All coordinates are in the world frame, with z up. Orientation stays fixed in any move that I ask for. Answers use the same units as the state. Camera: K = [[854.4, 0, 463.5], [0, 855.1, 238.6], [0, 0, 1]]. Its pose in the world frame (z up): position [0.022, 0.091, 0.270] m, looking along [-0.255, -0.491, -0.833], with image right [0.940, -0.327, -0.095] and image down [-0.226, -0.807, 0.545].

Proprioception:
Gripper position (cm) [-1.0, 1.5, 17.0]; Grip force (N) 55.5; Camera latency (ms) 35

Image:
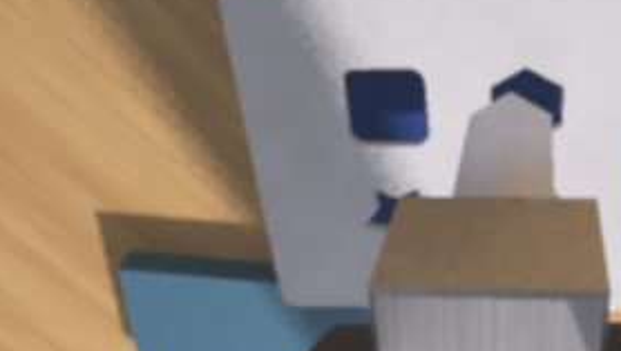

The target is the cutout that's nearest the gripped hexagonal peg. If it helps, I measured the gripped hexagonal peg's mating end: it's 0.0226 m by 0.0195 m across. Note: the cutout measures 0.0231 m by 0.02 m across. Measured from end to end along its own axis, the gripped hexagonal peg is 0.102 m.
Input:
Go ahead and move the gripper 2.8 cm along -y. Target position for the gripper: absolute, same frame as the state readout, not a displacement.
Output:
[-1.0, -1.3, 17.0]
